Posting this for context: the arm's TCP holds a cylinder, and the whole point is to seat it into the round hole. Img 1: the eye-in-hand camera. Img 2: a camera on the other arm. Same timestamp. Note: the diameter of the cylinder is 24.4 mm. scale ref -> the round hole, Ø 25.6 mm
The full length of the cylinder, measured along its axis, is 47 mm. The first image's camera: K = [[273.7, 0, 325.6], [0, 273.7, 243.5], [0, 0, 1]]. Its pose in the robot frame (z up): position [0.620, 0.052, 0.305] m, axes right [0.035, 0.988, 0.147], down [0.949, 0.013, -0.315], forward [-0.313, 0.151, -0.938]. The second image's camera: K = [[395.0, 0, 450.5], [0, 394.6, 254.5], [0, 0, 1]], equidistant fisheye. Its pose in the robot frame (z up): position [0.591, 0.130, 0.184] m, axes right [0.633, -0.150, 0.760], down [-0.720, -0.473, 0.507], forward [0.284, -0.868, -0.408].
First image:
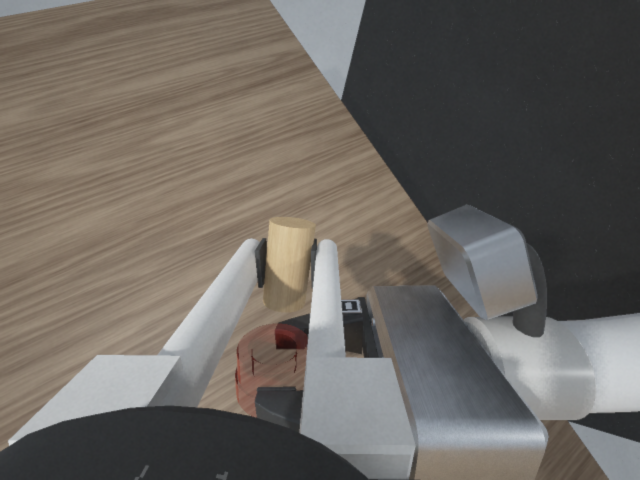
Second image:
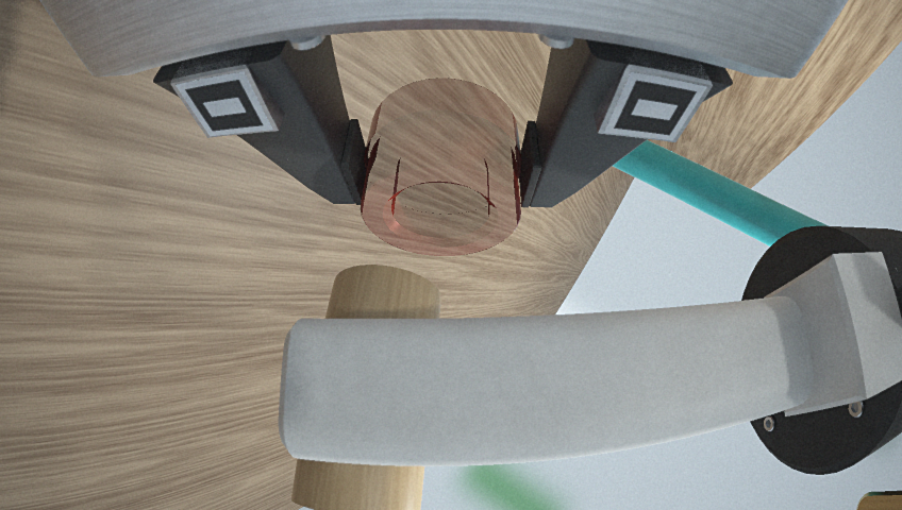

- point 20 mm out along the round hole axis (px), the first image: (274,315)
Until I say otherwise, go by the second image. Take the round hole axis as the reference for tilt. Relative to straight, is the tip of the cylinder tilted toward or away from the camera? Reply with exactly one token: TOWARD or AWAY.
AWAY
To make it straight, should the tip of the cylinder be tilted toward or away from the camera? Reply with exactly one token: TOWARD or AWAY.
TOWARD
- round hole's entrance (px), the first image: (274,345)
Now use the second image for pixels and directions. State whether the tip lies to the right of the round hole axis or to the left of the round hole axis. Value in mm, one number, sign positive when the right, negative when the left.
-11.4
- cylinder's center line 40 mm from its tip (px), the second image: (359,475)
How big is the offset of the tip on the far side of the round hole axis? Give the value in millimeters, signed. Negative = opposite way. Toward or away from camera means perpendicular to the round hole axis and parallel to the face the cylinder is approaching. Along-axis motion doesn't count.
-2.2
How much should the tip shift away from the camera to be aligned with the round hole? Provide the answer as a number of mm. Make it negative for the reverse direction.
2.2
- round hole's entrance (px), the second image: (440,218)
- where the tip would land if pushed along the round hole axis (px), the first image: (283,333)
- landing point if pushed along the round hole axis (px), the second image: (396,210)
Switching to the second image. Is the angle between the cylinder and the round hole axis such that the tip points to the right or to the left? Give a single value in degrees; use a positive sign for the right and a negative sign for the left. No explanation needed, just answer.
4
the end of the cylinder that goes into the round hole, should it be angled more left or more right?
left
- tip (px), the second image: (387,293)
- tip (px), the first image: (284,301)
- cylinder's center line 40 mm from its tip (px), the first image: (291,235)
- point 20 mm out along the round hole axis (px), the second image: (437,290)
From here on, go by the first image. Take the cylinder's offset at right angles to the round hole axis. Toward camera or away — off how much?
10.3 mm away from the camera.
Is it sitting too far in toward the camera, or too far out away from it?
Too far out away from it
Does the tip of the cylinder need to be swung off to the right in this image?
Yes.
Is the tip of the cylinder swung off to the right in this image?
No.
